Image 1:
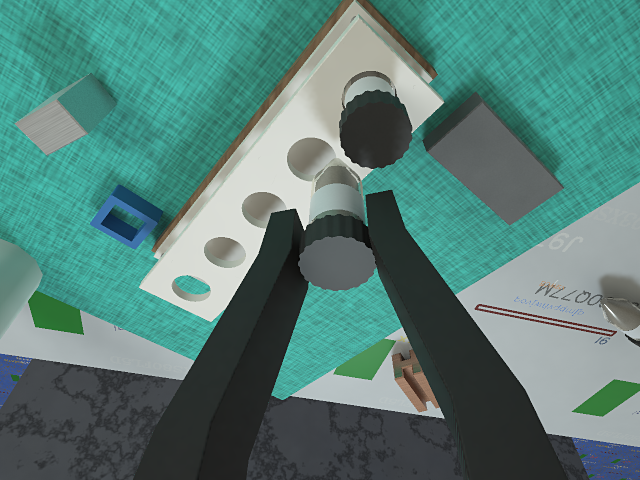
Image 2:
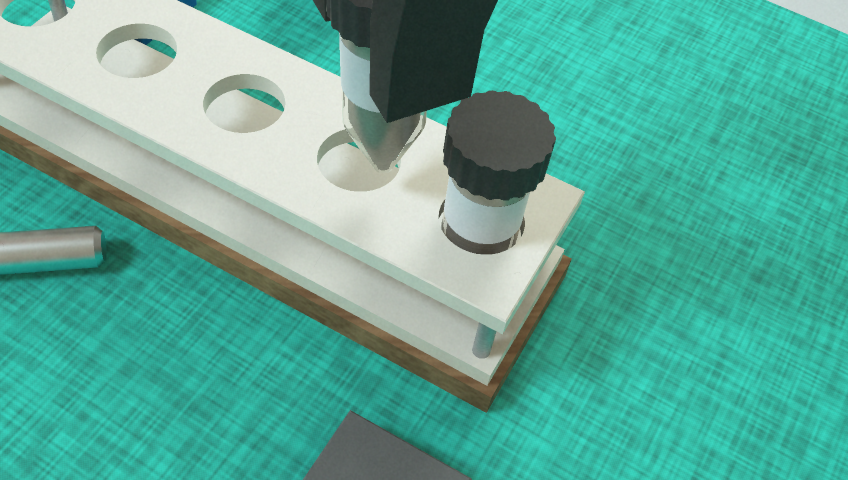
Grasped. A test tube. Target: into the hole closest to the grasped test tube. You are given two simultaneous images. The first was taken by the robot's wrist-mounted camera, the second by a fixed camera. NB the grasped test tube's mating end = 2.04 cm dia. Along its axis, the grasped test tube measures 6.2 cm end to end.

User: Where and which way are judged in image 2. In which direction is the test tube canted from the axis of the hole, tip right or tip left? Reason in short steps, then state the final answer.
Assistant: Tip at (383, 165)
10 mm back along its center line: (383, 139)
If it were straight, that would be at (385, 139)
The difference has a component of 1.6 px left
At about 4.03 px/mm, that's 1.6 / 4.03 = 0.4 mm
Its back end leans asin(0.4 / 10) = 2° that way, so its tip points right
So: Right

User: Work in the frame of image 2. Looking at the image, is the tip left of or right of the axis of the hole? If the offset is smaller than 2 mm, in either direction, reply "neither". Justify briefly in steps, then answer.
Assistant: Tip at (383, 165), hole at (359, 158)
Gap along the axis ≈ 9.6 mm
Pushed straight in, it lands at (381, 189)
Its miss has a component of 24.2 px right
Scale that way ≈ 3.75 px/mm
Offset = 24.2 / 3.75 = 6.5 mm
So: Right

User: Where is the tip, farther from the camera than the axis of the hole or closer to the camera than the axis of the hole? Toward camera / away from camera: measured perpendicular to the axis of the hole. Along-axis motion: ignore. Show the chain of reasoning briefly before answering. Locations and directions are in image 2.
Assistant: Image 2: tip at (383, 165), hole at (359, 158)
Image 1: tip at (336, 163), hole at (311, 160)
Let g be the gap along the axis, d the offset away from image 2's camera, and s the offset to the right in image 2
s ≈ 6.5 mm
In image 2 it looks -1.5 mm out along the axis: 0.65 g + 0.76 d - 0.01 s = -1.5
In image 1 it looks 10.8 mm across the axis (right is positive): -0.99 d + 0.13 s = 10.8
Solving: g = 9.5 mm, d = -10.1 mm
So: Closer
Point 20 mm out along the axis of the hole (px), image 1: (310, 184)
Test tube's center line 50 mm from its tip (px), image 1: (337, 240)
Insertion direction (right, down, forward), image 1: [0.00, -0.65, 0.76]
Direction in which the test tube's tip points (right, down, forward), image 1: [0.01, -0.68, 0.74]
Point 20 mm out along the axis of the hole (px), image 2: (361, 107)
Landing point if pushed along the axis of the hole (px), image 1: (336, 152)

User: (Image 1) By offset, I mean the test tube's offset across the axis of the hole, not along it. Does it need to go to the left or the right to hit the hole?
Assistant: left

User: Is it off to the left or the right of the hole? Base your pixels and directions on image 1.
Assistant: right
